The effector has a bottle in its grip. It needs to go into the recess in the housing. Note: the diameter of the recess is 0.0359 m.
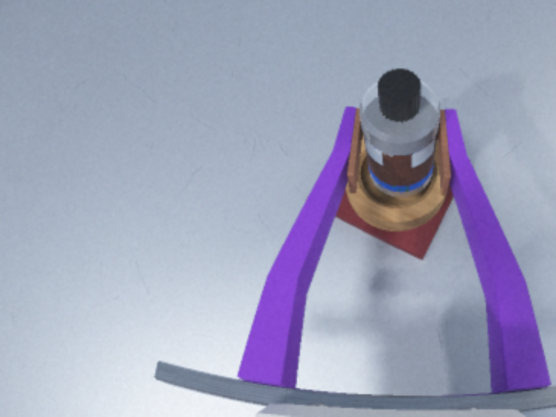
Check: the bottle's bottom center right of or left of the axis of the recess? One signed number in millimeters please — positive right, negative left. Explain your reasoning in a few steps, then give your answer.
Bottom at [401, 169], recess at [396, 170]
Gap along the axis ≈ 0.5 mm
Pushed straight in, it lands at [401, 170]
Its miss has a component of 4.4 px right
Scale that way ≈ 2.04 px/mm
Offset = 4.4 / 2.04 = 2.2 mm
Answer: 2.2
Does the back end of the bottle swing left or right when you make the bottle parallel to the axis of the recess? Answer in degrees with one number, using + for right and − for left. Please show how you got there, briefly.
Bottom at [401, 169]
50 mm back along its center line: [399, 112]
If it were straight, that would be at [402, 114]
The difference has a component of 3.0 px left
At about 2.63 px/mm, that's 3.0 / 2.63 = 1.1 mm
Its back end leans asin(1.1 / 50) = 1° that way, so its bottom points right
Answer: 1
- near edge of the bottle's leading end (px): [400, 194]
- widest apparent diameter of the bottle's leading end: 54 px
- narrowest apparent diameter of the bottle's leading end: 48 px
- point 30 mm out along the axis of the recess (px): [396, 140]
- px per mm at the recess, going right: 2.0
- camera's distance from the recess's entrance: 19.5 cm
